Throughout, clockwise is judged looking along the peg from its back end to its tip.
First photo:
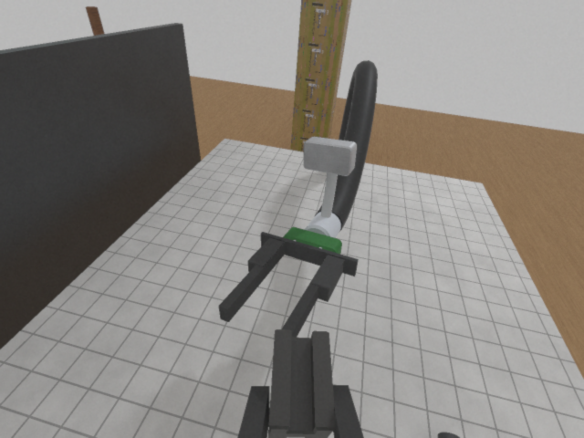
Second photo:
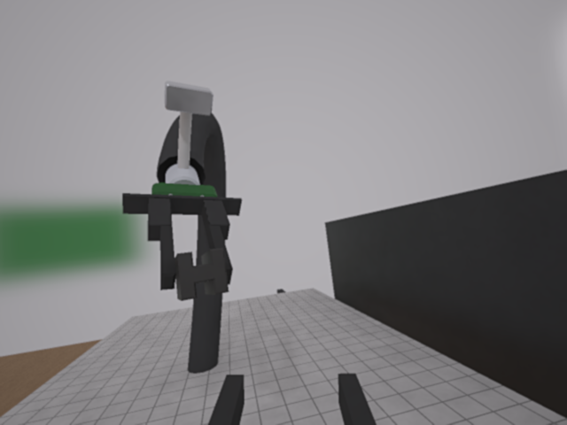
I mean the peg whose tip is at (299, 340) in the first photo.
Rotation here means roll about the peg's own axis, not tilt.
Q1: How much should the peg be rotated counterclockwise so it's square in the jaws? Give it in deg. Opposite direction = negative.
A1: +5
